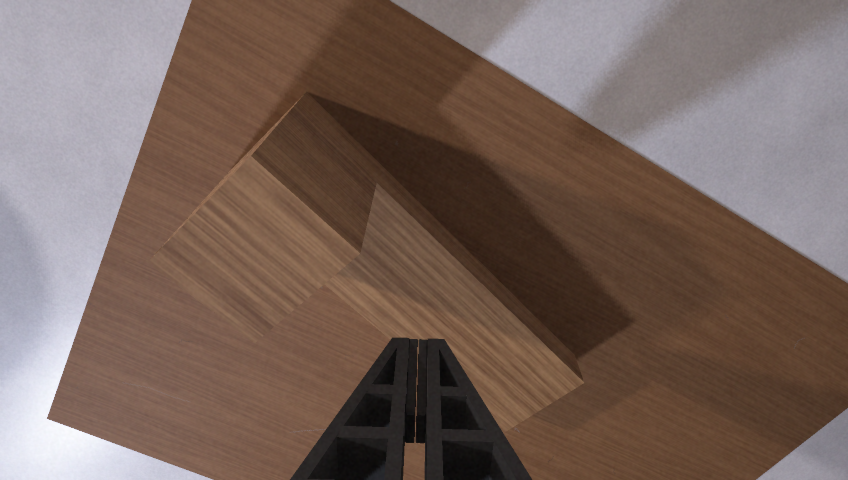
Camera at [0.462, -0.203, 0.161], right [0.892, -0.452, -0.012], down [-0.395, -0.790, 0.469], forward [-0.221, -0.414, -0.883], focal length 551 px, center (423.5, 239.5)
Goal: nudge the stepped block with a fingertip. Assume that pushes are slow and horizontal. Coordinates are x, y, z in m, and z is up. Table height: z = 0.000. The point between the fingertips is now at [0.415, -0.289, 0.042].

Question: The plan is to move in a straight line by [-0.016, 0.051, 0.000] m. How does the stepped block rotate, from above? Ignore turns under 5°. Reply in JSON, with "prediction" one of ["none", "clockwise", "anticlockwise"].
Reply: {"prediction": "none"}

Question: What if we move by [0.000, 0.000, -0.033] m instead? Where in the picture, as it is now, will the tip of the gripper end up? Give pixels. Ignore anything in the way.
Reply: [420, 287]

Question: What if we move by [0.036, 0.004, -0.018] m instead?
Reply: [526, 258]

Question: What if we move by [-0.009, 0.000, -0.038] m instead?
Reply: [395, 289]

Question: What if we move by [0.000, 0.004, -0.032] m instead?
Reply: [413, 279]

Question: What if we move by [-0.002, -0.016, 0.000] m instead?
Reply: [436, 394]

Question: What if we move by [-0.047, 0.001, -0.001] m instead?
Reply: [272, 404]

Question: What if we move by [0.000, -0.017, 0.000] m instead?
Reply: [444, 393]
